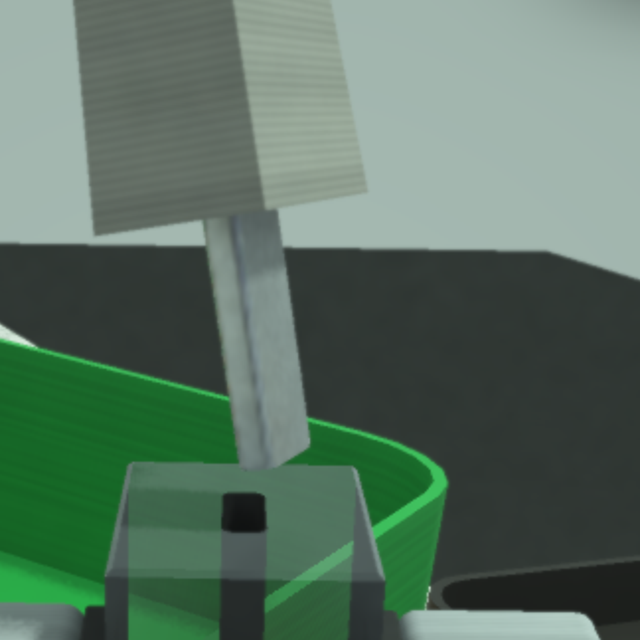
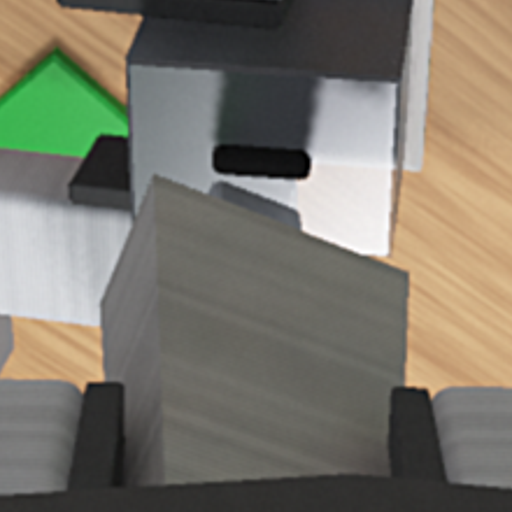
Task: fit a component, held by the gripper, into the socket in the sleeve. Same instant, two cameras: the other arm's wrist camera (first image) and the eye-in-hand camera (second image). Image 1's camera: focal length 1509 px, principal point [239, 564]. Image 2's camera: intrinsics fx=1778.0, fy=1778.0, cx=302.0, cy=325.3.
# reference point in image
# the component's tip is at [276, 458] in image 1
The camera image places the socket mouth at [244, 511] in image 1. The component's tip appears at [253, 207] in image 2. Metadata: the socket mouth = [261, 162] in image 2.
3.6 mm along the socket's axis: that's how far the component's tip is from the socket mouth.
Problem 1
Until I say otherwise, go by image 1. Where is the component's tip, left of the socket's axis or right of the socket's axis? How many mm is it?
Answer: right, 1.9 mm
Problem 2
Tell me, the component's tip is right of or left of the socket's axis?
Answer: right
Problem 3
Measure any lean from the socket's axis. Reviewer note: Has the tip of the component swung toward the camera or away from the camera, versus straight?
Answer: The tip has swung 8° toward the camera.
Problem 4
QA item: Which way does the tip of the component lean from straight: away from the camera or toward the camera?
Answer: The tip leans 8° toward the camera.
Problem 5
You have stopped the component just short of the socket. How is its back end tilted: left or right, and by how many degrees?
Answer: Left, 10°
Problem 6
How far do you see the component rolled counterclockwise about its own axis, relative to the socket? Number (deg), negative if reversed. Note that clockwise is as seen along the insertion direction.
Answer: -22
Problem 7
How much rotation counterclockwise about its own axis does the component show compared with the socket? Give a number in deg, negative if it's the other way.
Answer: -22
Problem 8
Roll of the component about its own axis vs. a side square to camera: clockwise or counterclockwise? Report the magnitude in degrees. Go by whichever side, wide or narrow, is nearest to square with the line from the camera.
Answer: clockwise, 22 degrees
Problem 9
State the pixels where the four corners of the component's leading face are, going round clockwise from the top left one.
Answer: [236, 472], [278, 447], [313, 444], [273, 469]
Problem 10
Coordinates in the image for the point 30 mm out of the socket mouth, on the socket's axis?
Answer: [256, 7]
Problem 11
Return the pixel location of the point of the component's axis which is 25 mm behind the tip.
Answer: [215, 41]
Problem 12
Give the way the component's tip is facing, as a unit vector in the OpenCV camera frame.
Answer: [0.15, 0.96, 0.23]
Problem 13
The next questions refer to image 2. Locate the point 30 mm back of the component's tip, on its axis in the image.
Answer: [255, 386]
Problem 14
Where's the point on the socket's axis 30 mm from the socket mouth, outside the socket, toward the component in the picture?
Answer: [200, 393]
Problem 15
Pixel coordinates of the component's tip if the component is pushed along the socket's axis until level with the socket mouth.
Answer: [259, 183]
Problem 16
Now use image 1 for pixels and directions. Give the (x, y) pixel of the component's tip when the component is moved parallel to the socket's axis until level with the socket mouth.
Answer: [274, 512]
